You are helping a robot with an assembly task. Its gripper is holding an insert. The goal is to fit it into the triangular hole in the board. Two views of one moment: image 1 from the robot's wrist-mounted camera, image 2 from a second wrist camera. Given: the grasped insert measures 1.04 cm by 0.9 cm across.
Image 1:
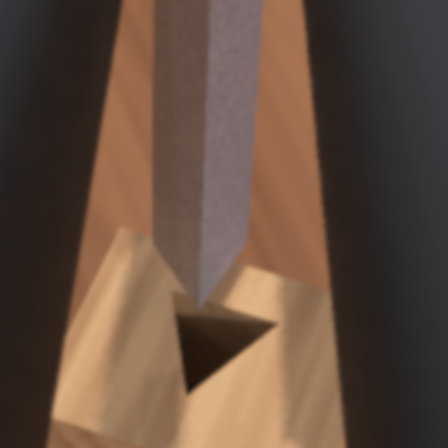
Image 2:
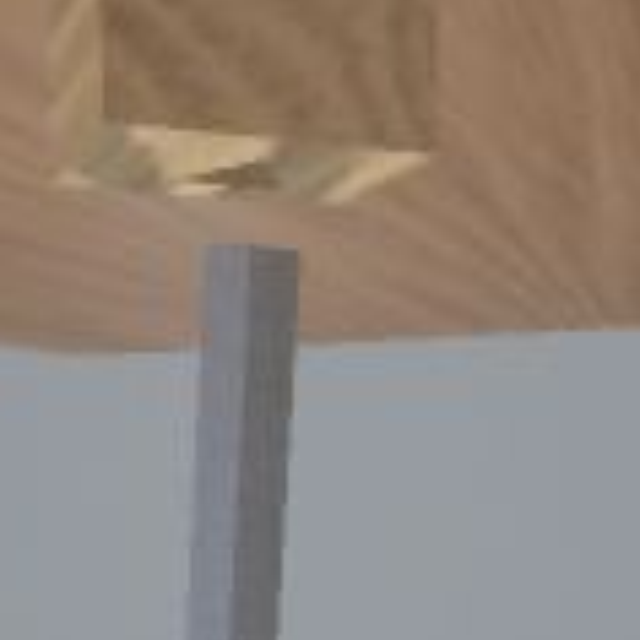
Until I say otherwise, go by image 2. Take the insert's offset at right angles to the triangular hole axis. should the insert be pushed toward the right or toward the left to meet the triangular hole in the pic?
toward the left
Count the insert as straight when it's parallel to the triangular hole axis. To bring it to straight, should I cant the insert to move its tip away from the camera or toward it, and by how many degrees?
Tip away from the camera, 8°
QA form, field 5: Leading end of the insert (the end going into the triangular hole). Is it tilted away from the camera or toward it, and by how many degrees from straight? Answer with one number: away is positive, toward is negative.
-8°
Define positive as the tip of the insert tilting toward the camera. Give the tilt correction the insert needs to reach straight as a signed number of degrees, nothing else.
-8
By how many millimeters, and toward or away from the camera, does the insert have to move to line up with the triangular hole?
5.4 mm toward the camera.
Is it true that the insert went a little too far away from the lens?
Yes
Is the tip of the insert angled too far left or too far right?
Too far right
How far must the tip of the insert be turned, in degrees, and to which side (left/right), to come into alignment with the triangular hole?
4 degrees, left
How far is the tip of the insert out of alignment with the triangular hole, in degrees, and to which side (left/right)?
4 degrees, right
